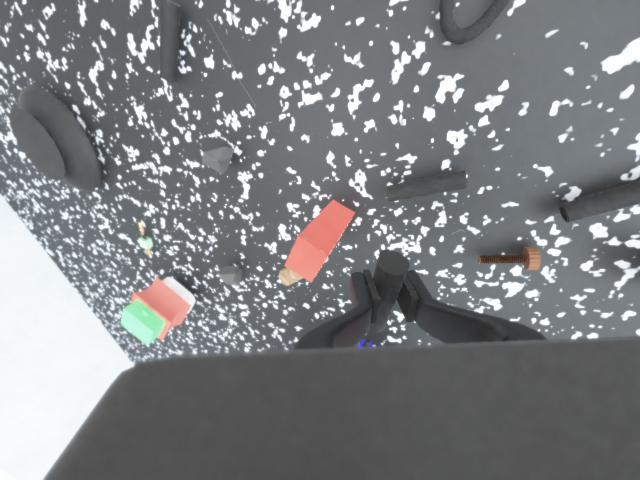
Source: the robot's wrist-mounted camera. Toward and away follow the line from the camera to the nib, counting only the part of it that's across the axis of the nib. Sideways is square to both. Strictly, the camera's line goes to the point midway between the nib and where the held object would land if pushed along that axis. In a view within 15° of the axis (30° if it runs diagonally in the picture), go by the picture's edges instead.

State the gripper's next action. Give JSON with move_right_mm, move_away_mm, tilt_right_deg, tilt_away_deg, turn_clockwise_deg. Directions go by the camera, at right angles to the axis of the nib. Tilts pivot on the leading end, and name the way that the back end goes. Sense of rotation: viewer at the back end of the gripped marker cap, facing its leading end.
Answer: {"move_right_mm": 0.0, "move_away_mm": 0.0, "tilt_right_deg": 1, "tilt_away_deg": 4, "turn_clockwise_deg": 0}
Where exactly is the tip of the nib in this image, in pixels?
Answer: (367, 340)
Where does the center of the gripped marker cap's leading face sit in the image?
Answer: (374, 322)
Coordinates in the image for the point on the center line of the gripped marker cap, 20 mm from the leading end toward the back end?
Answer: (381, 299)
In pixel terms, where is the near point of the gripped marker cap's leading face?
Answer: (370, 332)
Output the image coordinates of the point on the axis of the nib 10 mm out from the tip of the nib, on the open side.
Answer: (371, 331)
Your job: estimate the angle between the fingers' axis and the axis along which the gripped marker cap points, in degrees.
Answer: 75
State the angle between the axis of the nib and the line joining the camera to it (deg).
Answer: 29
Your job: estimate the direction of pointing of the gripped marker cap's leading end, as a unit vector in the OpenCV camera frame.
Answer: [0.02, 0.70, 0.72]
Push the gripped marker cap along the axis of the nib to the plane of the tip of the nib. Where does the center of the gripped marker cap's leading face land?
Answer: (367, 340)
